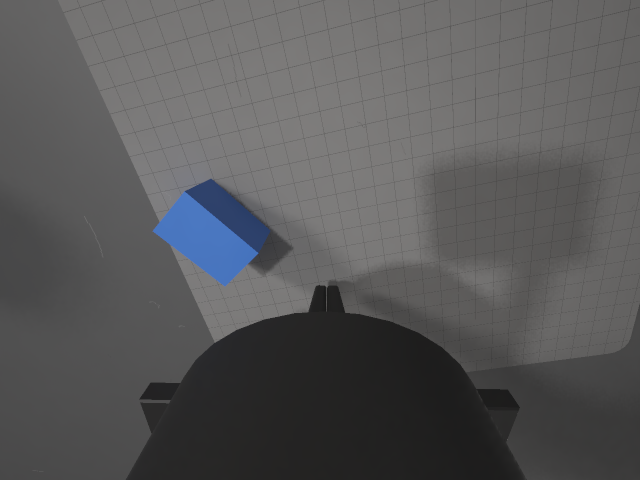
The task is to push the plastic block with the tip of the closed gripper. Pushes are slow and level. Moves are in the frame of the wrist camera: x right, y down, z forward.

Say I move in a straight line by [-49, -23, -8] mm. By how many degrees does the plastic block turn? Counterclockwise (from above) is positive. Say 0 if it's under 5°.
-18

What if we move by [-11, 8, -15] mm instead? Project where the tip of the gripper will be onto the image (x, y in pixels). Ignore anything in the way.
[302, 314]

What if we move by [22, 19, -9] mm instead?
[375, 335]
